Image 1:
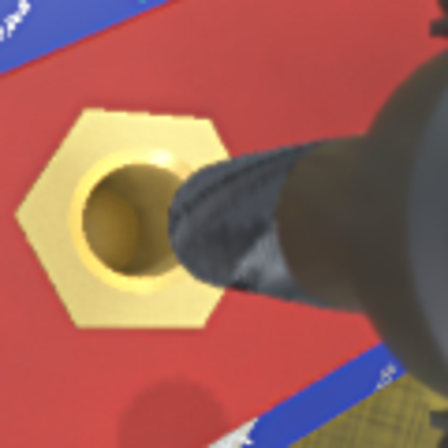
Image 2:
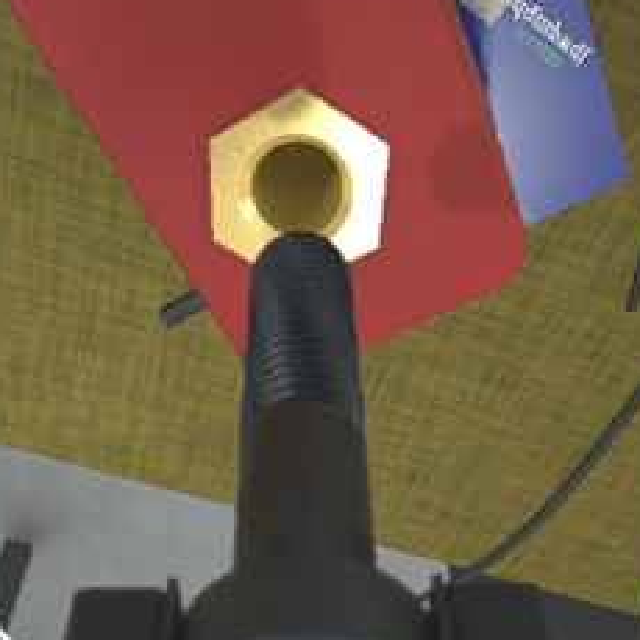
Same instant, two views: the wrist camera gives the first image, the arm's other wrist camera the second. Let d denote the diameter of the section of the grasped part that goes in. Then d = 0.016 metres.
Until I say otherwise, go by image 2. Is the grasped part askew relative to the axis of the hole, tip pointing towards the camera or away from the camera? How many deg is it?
Away, 1°
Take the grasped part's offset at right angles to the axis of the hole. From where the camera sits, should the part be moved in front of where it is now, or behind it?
behind
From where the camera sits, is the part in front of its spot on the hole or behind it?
in front
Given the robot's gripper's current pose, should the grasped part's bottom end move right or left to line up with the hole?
Left
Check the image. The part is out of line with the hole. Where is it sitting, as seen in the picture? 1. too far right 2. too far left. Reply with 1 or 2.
1
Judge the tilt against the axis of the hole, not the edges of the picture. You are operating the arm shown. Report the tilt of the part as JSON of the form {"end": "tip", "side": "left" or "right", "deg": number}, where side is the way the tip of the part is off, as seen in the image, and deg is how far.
{"end": "tip", "side": "left", "deg": 2}
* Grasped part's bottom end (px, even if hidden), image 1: (230, 223)
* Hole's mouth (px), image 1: (144, 220)
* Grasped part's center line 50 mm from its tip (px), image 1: (388, 223)
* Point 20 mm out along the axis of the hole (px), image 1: (173, 213)
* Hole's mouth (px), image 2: (296, 195)
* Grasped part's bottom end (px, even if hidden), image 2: (300, 278)
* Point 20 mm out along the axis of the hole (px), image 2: (292, 246)
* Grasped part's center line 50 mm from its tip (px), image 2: (303, 489)
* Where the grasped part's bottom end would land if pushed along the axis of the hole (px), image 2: (308, 176)
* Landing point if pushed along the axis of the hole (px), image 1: (167, 234)
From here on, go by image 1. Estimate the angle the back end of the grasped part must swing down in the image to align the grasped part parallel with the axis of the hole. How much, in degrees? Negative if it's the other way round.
-2
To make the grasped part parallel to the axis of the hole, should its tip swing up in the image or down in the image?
Down
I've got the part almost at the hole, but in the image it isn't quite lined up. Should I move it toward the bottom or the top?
top
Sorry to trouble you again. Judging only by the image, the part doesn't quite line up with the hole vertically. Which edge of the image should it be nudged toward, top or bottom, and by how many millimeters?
Top, 2.1 mm
